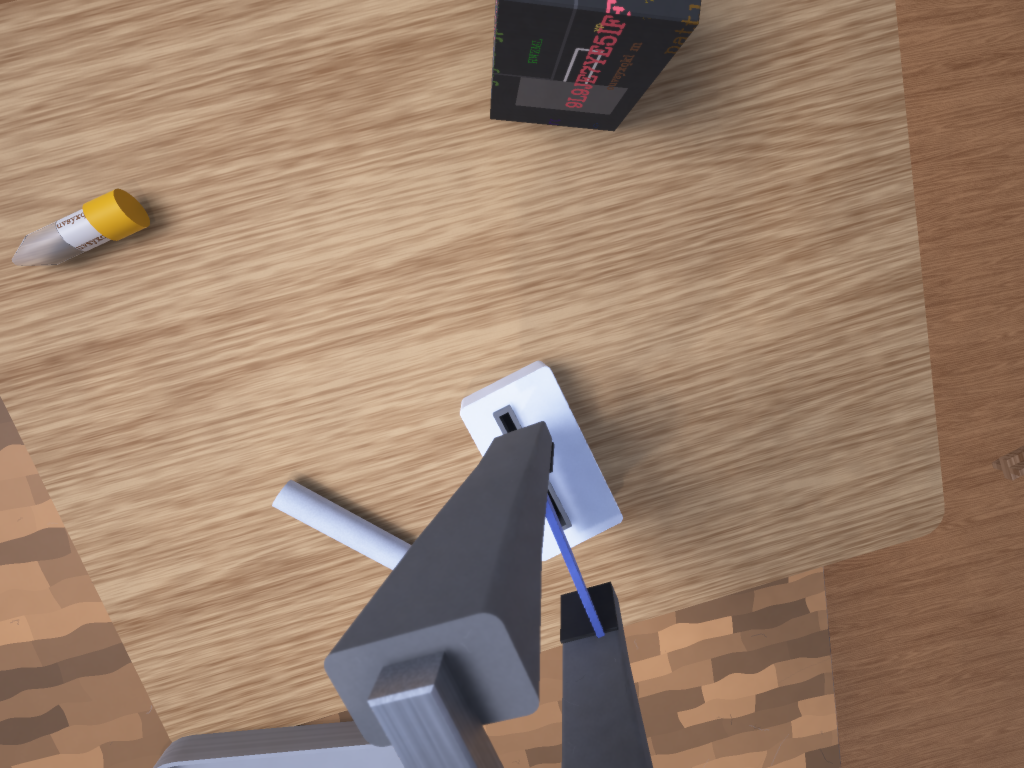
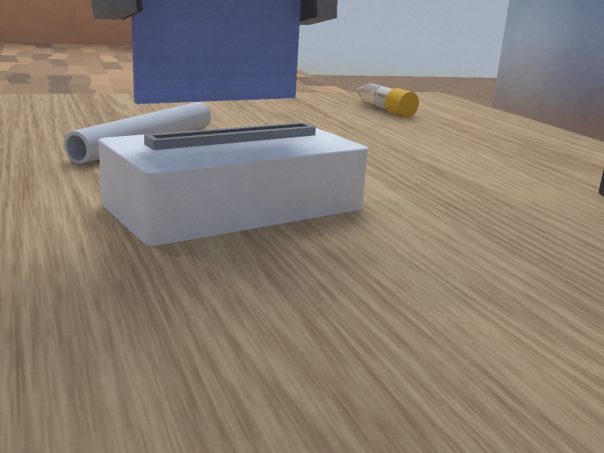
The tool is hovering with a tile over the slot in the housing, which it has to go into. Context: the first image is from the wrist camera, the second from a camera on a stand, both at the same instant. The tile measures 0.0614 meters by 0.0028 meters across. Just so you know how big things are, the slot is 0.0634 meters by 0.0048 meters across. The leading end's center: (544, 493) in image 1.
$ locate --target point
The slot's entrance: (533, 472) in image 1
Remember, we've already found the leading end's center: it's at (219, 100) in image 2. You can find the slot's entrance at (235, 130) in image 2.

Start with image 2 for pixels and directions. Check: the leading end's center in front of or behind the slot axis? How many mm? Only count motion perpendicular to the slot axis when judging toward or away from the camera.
In front, 3.6 mm
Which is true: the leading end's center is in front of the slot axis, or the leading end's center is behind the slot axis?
In front
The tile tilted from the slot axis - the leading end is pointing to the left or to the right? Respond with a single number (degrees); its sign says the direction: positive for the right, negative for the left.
0
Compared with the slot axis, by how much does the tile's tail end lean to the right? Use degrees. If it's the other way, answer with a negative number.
0
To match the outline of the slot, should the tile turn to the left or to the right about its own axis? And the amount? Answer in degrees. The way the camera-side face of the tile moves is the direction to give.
Right, 4°
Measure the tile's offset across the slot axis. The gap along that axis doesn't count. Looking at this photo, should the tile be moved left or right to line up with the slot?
It should be moved right.
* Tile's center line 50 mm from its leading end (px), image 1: (566, 553)
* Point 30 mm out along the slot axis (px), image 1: (542, 498)
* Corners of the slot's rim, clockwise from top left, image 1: (498, 416), (508, 412), (566, 524), (557, 528)
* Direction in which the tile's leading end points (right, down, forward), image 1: [-0.08, -0.17, 0.98]
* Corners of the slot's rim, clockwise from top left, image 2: (151, 135), (302, 123), (308, 126), (157, 138)
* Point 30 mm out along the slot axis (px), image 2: (237, 47)
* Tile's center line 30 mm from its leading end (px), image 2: (220, 13)
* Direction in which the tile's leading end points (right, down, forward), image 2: [-0.06, 0.94, 0.35]
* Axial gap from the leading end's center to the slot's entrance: 11.6 mm
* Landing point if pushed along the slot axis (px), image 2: (218, 132)
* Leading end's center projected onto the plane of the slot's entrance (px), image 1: (540, 484)
